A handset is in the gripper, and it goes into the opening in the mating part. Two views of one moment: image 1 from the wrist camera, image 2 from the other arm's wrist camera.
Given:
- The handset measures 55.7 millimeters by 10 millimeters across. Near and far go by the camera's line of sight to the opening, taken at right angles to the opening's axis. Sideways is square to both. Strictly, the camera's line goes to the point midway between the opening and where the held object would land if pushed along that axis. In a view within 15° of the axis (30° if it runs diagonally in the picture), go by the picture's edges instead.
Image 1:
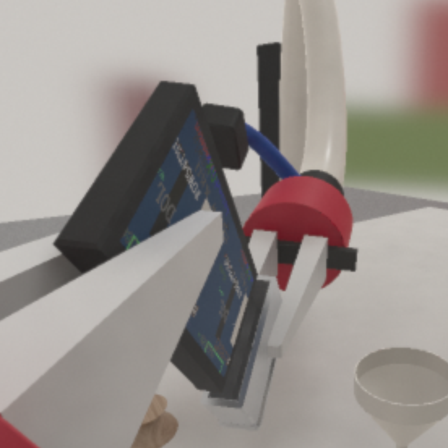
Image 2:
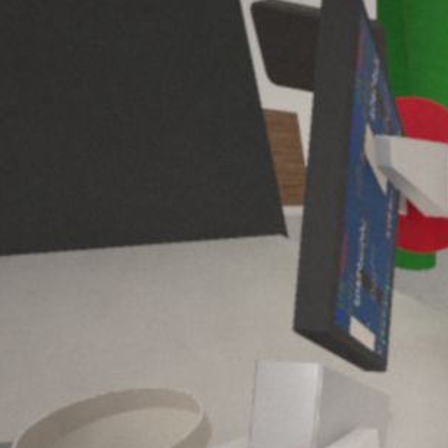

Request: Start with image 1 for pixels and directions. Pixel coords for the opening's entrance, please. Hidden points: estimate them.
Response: [241, 334]
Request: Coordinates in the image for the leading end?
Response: [231, 328]
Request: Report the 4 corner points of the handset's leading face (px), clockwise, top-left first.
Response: [239, 275], [256, 276], [221, 391], [201, 388]
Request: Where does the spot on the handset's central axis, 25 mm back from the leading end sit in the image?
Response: [217, 303]
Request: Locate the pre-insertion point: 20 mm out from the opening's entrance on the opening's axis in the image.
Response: [232, 316]
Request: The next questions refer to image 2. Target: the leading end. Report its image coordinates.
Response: [348, 357]
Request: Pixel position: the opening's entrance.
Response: [338, 382]
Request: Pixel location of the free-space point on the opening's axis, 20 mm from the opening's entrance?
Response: [342, 326]
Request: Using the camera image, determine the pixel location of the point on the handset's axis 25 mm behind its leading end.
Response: [354, 288]
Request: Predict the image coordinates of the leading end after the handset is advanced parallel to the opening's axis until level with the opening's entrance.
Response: [346, 383]
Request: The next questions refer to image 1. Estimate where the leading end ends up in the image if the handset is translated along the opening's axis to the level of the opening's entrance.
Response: [235, 336]
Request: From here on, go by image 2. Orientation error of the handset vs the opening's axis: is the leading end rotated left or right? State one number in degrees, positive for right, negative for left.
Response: 0.0
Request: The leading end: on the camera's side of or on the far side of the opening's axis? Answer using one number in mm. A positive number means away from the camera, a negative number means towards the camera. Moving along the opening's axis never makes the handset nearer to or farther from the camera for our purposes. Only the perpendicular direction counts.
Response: 0.1
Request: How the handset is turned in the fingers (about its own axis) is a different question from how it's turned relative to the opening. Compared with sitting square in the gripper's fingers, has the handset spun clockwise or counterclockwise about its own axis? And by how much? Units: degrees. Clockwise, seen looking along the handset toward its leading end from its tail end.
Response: 1.5 deg clockwise
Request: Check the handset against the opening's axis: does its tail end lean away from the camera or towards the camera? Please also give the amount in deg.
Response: 0.0 deg
